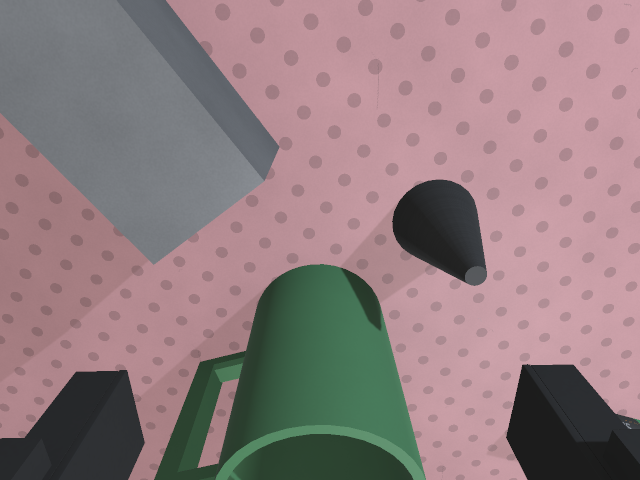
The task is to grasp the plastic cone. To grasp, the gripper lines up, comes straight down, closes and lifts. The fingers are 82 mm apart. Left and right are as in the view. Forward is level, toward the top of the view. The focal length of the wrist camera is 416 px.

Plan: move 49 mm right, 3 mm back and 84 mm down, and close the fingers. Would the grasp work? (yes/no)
yes
